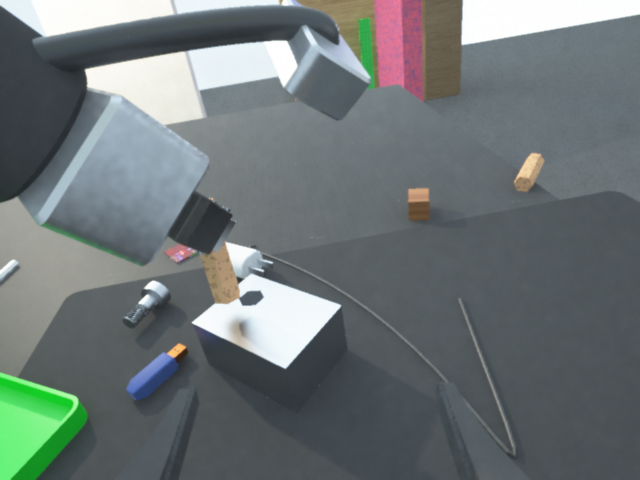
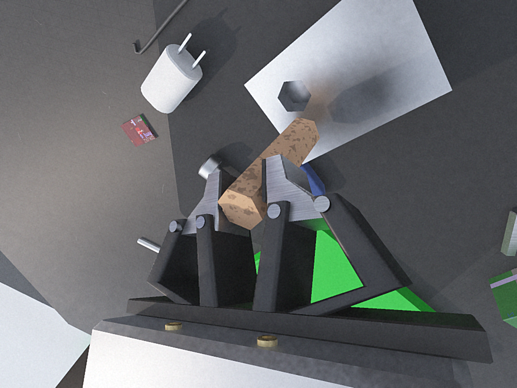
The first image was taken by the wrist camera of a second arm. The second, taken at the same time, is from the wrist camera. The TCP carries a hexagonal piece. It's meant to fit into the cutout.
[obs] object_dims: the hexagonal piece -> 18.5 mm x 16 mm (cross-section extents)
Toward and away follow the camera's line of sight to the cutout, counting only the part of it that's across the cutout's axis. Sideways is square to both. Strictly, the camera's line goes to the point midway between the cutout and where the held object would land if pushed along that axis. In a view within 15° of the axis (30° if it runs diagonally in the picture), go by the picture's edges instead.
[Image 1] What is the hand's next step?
Tilt the hexagonal piece's back end 7.7° toward the camera, pivoting on its leading end. Roll it 12.8° counterclockwise, as seen from its back end. Shift the hexagonal piece 14.6 mm right and 8.1 mm away from the camera. Then guide it straight in.
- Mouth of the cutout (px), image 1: (251, 298)
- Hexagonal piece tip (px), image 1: (228, 297)
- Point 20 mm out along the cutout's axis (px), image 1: (244, 275)
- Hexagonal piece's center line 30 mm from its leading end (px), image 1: (215, 256)
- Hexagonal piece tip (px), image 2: (303, 133)
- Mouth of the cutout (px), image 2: (293, 96)
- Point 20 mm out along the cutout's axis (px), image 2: (284, 110)
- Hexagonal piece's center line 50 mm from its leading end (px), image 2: (259, 185)
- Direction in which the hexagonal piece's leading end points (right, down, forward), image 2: [0.46, -0.57, 0.68]
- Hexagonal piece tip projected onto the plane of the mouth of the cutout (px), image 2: (308, 123)
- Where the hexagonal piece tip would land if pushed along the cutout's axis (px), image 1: (232, 311)
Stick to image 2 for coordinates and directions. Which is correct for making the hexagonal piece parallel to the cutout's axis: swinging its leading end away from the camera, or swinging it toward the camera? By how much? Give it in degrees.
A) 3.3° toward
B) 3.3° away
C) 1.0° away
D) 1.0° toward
B
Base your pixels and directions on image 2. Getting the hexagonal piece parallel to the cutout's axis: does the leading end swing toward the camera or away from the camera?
Away
